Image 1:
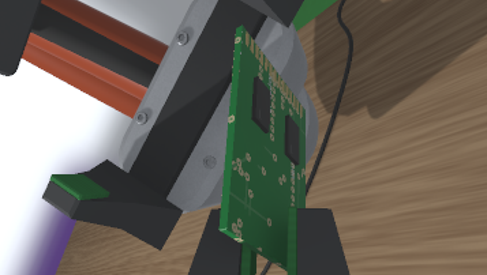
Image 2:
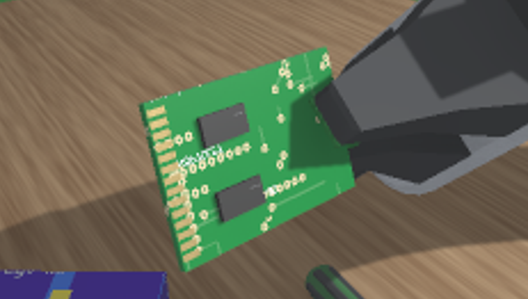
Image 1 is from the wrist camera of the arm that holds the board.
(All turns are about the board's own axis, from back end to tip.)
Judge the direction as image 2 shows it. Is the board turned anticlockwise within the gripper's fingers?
No
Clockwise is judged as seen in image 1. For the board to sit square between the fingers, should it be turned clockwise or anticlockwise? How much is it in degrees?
Clockwise, 26.3°
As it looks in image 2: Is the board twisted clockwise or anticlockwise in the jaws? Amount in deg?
Clockwise, 26.3°
